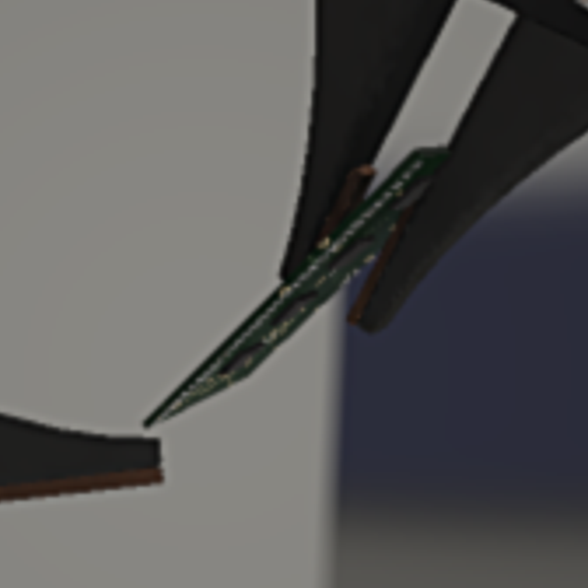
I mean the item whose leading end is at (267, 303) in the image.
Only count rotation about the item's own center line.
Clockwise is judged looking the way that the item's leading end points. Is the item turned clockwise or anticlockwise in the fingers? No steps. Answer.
Anticlockwise
